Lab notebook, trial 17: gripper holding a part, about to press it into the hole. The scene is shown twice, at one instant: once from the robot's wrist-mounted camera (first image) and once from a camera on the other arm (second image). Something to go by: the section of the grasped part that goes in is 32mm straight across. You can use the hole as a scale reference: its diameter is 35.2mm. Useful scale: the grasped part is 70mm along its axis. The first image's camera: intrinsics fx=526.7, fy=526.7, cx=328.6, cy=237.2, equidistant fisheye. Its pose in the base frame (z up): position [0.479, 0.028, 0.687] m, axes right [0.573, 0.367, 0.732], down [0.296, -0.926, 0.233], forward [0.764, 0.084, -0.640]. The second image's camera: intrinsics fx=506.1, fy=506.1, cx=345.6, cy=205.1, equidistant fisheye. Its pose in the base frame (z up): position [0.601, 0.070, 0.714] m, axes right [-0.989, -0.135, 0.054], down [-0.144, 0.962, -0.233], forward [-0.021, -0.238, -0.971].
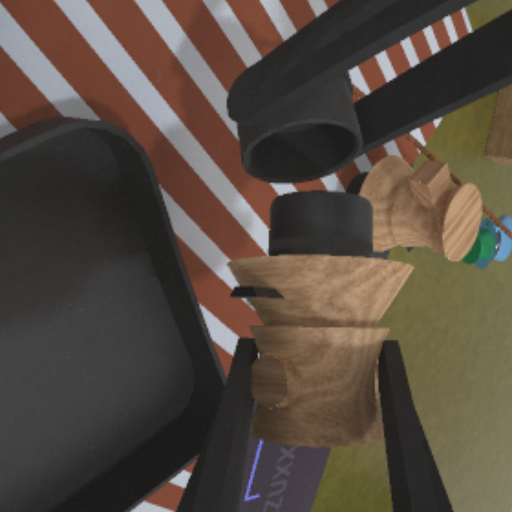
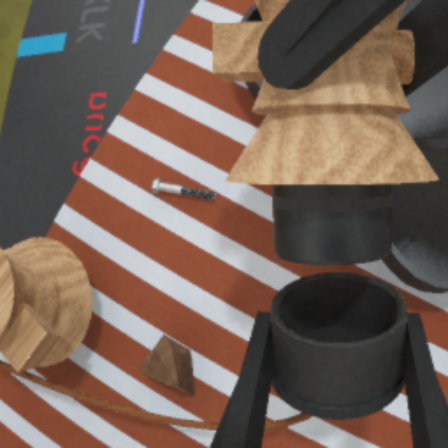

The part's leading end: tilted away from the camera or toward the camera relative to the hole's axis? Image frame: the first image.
Toward

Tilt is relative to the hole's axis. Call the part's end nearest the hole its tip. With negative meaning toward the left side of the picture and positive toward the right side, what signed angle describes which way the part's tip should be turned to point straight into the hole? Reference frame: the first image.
-13°

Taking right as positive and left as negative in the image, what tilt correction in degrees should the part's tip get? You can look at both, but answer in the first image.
-13°

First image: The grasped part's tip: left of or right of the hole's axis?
Right

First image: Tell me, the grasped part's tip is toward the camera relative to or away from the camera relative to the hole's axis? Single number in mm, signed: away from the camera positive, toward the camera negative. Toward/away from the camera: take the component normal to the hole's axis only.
1

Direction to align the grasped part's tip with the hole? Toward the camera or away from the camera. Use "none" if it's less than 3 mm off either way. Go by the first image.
none

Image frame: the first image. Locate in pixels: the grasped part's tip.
[321, 203]

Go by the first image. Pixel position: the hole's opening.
[303, 155]

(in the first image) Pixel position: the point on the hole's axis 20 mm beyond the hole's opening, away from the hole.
[314, 210]

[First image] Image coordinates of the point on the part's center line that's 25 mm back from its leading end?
[320, 283]

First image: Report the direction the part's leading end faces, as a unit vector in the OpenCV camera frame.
[0.02, -0.98, 0.17]

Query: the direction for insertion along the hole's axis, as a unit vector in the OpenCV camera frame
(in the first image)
[-0.20, -0.92, 0.34]

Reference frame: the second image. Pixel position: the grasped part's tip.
[332, 253]

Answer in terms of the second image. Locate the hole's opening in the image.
[338, 304]

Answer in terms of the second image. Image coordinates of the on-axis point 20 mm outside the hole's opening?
[339, 242]

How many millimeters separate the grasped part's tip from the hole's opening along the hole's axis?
18 mm

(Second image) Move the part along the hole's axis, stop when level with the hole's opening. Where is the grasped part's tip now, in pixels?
[332, 307]

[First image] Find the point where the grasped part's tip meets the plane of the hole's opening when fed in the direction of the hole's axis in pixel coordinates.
[311, 154]
